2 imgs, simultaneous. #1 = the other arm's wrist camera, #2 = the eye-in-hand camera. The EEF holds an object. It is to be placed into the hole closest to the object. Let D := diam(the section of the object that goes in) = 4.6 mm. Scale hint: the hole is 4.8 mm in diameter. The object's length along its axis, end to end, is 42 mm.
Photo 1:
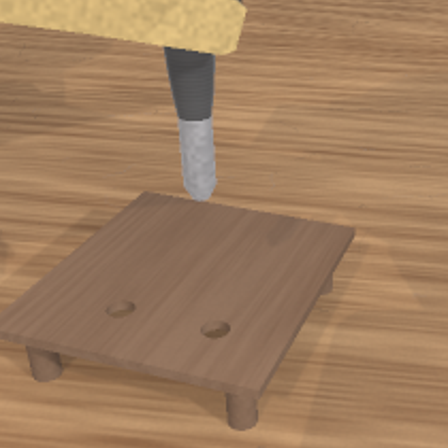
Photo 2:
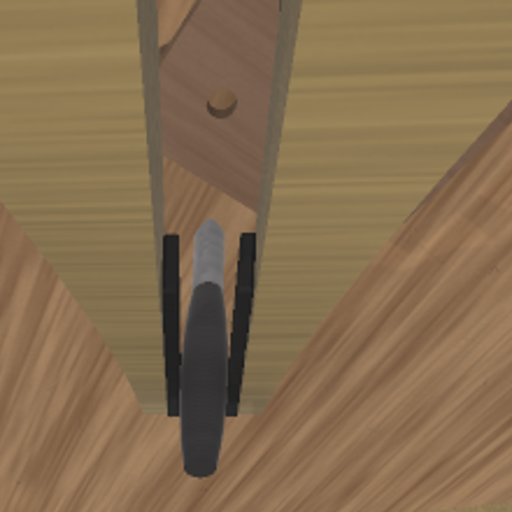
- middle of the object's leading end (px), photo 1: [201, 197]
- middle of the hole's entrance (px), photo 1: [215, 329]
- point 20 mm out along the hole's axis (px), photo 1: [207, 223]
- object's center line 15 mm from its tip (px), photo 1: [193, 98]
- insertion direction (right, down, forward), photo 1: [-0.03, 0.85, 0.53]
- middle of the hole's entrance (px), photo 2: [221, 103]
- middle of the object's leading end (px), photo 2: [210, 226]
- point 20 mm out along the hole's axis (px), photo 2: [217, 204]
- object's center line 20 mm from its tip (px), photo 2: [205, 335]
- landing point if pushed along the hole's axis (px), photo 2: [215, 98]
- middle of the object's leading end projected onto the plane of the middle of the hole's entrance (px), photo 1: [211, 333]

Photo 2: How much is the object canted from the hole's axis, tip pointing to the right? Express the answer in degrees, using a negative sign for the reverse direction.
0.0

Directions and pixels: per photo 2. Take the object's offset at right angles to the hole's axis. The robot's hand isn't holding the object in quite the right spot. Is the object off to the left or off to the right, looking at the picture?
It's off to the left.

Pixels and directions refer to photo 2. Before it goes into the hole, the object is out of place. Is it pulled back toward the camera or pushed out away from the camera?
Pulled back

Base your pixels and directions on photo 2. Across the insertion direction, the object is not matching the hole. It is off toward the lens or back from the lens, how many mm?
Toward the lens, 0.8 mm.
